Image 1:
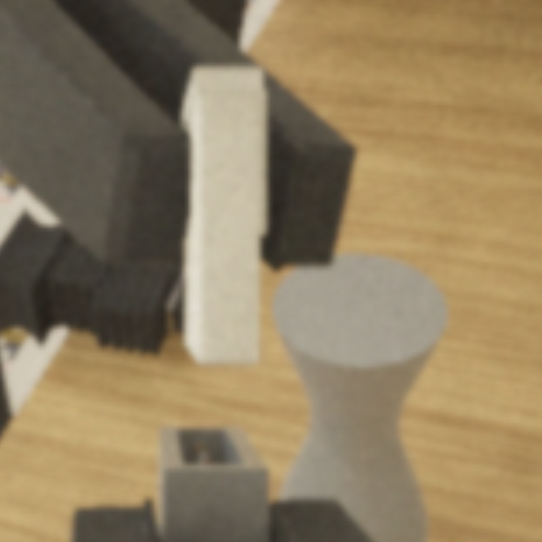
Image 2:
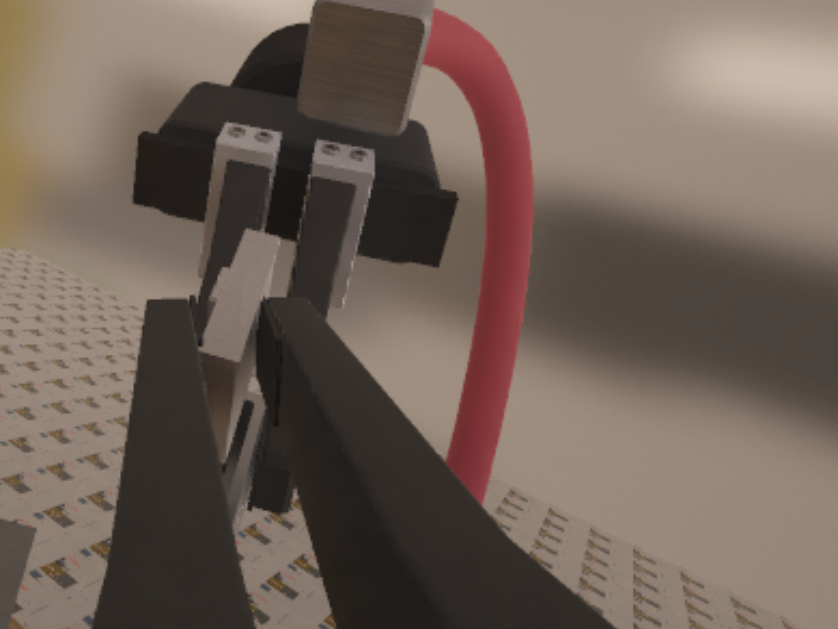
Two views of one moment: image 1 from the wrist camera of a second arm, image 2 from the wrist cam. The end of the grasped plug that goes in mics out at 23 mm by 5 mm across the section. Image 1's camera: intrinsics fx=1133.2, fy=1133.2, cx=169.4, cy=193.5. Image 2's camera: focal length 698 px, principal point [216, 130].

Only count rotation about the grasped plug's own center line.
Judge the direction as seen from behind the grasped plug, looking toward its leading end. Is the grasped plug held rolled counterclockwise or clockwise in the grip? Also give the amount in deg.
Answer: clockwise, 21 degrees
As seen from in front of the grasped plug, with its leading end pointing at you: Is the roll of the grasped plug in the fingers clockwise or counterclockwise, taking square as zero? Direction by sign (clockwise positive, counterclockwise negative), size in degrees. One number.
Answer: -21
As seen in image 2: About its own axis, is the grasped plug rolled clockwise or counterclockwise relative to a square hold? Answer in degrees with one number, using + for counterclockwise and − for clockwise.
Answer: -21
